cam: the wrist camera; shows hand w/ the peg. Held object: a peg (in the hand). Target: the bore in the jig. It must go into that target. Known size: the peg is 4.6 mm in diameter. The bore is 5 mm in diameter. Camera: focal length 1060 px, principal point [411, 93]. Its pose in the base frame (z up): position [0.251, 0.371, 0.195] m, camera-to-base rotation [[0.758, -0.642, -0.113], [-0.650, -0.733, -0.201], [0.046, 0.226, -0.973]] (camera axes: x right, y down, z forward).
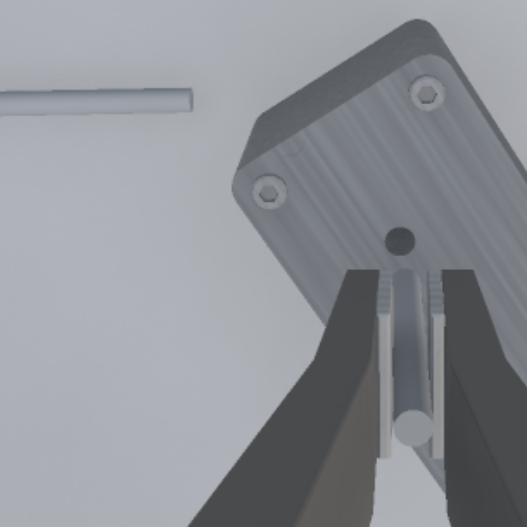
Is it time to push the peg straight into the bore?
No. Swing the peg's rear end 2° further from the camera, pivoting on its tip. Move the peg 6 mm nearer to the camera. Then push it straight in.
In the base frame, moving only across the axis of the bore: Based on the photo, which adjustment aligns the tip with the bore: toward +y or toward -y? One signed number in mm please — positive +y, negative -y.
+5
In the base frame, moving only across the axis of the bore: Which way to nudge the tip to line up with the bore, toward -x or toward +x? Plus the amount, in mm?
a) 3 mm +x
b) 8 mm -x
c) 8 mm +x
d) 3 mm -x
a
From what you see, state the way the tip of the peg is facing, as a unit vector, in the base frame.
[-0.01, -0.05, -1.00]
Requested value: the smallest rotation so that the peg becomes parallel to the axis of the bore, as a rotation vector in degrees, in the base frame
[3, -1, 0]
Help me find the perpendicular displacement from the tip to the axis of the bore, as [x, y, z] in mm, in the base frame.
[3.2, 4.9, 0.0]
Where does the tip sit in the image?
[405, 282]
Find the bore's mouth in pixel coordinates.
[400, 241]
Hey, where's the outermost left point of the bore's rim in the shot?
[384, 243]
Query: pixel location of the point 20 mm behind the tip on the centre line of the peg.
[408, 333]
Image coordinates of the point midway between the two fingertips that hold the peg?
[410, 335]
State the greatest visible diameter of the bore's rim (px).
31
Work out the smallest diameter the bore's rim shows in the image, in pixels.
29
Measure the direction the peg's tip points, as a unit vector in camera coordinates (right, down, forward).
[-0.02, -0.19, 0.98]
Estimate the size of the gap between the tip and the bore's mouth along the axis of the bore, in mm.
3
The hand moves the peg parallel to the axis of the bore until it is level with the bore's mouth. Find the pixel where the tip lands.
[404, 275]
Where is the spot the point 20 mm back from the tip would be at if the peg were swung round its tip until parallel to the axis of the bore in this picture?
[411, 338]
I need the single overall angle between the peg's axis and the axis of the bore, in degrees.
3
